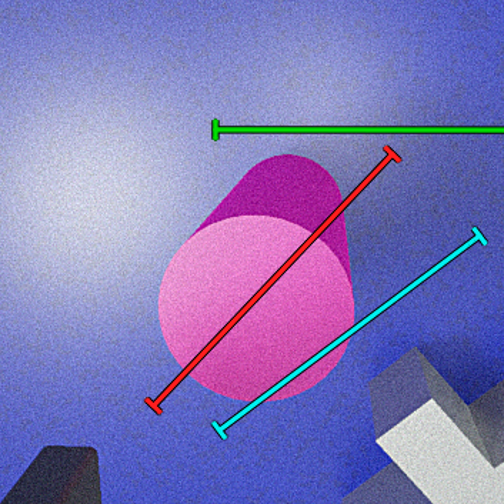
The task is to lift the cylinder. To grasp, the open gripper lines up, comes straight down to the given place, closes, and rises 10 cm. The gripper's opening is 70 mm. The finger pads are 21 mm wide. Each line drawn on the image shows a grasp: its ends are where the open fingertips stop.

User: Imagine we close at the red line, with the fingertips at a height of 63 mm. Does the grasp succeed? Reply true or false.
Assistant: true
